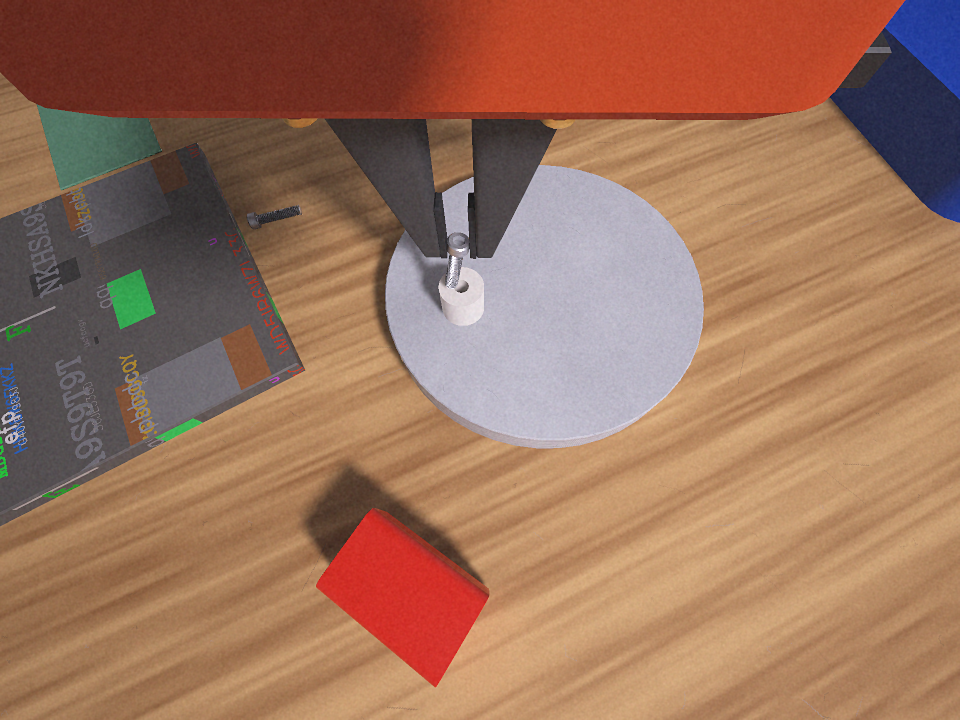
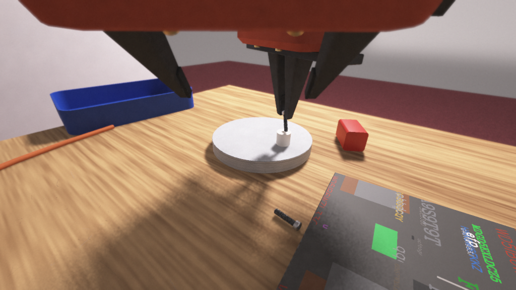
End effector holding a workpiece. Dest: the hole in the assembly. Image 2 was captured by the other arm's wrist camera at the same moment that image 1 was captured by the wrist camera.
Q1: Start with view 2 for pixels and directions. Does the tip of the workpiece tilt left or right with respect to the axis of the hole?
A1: Right
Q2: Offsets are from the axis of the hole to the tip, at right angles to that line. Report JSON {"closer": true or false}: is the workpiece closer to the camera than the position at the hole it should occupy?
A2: {"closer": true}
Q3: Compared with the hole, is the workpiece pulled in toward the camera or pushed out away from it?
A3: Pulled in
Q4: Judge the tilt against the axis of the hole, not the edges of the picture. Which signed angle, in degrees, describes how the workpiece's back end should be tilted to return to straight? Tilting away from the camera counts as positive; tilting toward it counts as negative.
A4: -7°
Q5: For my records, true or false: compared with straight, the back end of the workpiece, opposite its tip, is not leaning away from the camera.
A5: False
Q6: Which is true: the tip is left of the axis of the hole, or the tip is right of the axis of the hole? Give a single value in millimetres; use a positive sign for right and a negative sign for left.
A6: 1.9
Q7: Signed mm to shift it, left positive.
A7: 1.9 mm
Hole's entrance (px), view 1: (461, 286)
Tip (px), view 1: (451, 283)
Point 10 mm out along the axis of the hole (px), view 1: (459, 267)
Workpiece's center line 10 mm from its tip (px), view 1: (454, 263)
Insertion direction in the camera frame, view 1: [0.01, 0.39, 0.92]
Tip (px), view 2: (286, 131)
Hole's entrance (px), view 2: (283, 131)
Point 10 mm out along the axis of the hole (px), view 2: (284, 122)
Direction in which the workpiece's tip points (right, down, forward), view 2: [0.09, 0.93, 0.35]
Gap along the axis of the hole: 1.9 mm
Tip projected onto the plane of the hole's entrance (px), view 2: (285, 133)
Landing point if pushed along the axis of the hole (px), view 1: (451, 287)
